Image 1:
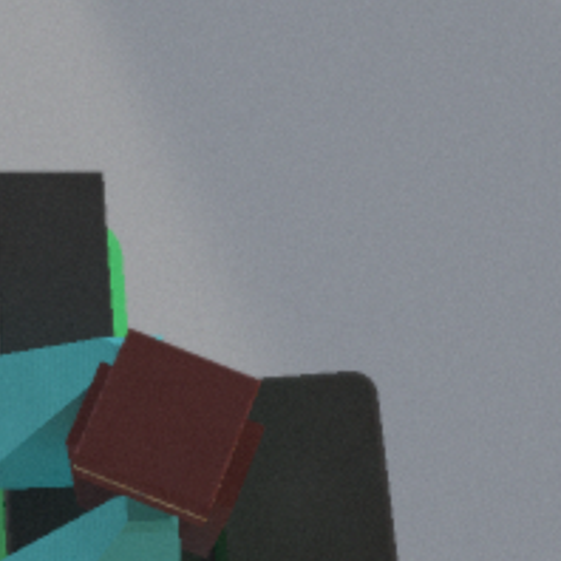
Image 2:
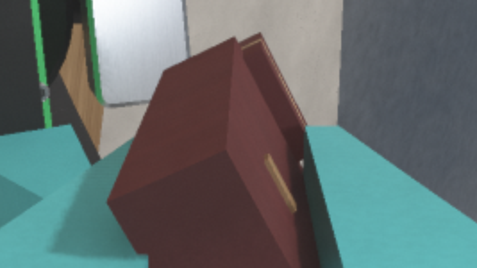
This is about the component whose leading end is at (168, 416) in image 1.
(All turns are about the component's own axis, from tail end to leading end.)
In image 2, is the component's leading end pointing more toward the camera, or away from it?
away
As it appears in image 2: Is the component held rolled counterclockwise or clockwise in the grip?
counterclockwise
